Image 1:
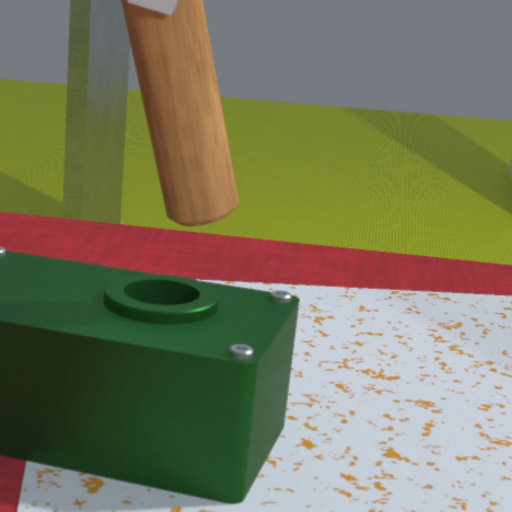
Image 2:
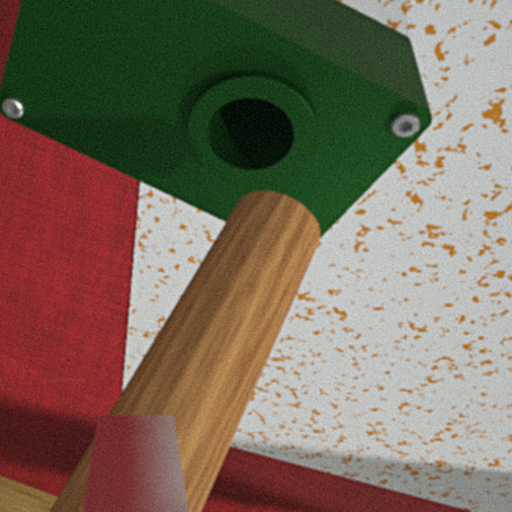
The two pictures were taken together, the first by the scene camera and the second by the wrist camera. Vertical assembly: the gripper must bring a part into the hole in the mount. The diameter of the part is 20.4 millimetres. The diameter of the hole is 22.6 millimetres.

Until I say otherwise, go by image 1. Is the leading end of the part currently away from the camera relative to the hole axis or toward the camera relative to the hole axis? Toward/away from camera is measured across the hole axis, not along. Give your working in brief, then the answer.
Image 1: tip at (203, 213), hole at (161, 291)
Image 2: tip at (278, 220), hole at (249, 135)
Let g be the gap along the axis, d the offset away from image 1's camera, and s the offset to the right in image 1
s ≈ 10.3 mm
In image 1 it looks 22.5 mm out along the axis: 0.94 g + 0.33 d = 22.5
In image 2 it looks 18.4 mm out along the axis: 0.55 g - 0.83 d + 0.09 s = 18.4
Solving: g = 25.4 mm, d = -4.2 mm
=> Toward

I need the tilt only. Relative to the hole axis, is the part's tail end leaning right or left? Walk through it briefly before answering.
Tip at (203, 213)
50 mm back along its center line: (169, 38)
If it were straight, that would be at (219, 29)
The difference has a component of 49.3 px left
At about 3.81 px/mm, that's 49.3 / 3.81 = 12.9 mm
Its tail end leans asin(12.9 / 50) = 15° that way, so its tip points right
=> Left

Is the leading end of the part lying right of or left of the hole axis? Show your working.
Tip at (203, 213), hole at (161, 291)
Gap along the axis ≈ 25.4 mm
Pushed straight in, it lands at (196, 299)
Its miss has a component of 35.3 px right
Scale that way ≈ 3.43 px/mm
Offset = 35.3 / 3.43 = 10.3 mm
=> Right

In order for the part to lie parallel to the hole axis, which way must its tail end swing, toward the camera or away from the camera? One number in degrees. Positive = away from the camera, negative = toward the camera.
+7
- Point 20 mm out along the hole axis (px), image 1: (166, 225)
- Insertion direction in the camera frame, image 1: [-0.04, 0.90, 0.43]
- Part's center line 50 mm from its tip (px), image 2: (183, 401)
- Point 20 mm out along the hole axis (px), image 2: (242, 182)
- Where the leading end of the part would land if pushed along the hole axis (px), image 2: (284, 157)
